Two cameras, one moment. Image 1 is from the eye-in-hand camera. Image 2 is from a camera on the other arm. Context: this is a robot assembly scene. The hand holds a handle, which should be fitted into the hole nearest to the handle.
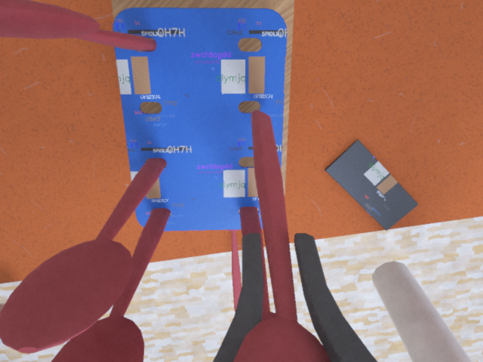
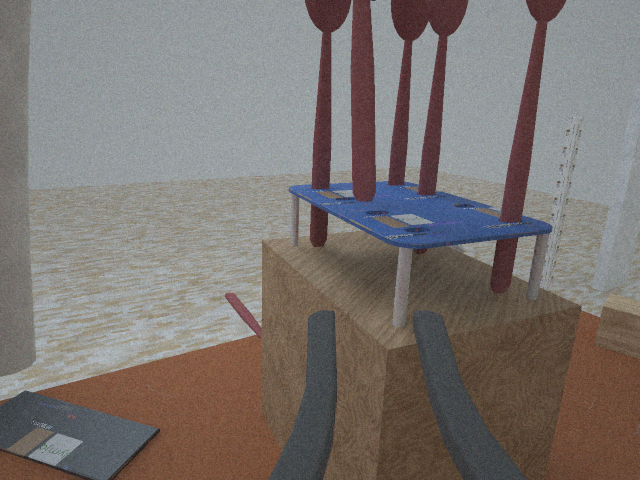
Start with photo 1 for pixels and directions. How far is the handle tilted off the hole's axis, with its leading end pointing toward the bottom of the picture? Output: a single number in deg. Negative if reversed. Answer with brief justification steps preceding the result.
Leading end at (260, 114)
50 mm back along its center line: (266, 163)
If it were straight, that would be at (273, 135)
The difference has a component of 28.6 px toward the bottom of the picture
At about 2.53 px/mm, that's 28.6 / 2.53 = 11.3 mm
Its tail end leans asin(11.3 / 50) = 13° that way, so its leading end points toward the top of the picture
Final answer: -13
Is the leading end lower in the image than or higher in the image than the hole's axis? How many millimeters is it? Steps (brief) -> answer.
Leading end at (260, 114), hole at (249, 107)
Gap along the axis ≈ 4.9 mm
Pushed straight in, it lands at (259, 113)
Its miss has a component of 5.8 px toward the bottom of the picture
Scale that way ≈ 1.9 px/mm
Offset = 5.8 / 1.9 = 3.1 mm
Final answer: 3.1 mm lower
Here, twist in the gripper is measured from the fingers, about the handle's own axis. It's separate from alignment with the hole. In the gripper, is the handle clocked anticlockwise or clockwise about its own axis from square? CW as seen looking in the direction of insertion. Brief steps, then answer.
Across its leading end, its midline runs from (255, 111) to (266, 117)
Square in the fingers, that would run from (254, 114) to (266, 114)
So it's rolled about 26° clockwise
Final answer: Clockwise
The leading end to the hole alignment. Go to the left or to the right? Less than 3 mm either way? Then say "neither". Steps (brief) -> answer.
Leading end at (260, 114), hole at (249, 107)
Gap along the axis ≈ 4.9 mm
Pushed straight in, it lands at (259, 113)
Its miss has a component of 10.2 px to the right
Scale that way ≈ 1.88 px/mm
Offset = 10.2 / 1.88 = 5.4 mm
Final answer: Left
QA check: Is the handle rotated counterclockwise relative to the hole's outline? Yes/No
No
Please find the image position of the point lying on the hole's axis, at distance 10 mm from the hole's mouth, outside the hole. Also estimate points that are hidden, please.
(250, 109)
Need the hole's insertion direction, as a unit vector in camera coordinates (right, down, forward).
[-0.04, -0.35, 0.94]
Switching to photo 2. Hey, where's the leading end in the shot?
(364, 201)
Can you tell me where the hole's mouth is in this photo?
(377, 212)
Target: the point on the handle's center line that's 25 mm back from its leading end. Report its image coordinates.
(363, 146)
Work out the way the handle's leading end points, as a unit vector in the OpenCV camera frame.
[0.02, 1.00, 0.06]
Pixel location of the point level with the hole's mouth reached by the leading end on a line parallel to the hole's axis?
(363, 211)
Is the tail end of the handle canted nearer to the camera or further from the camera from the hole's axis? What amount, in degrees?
12° further
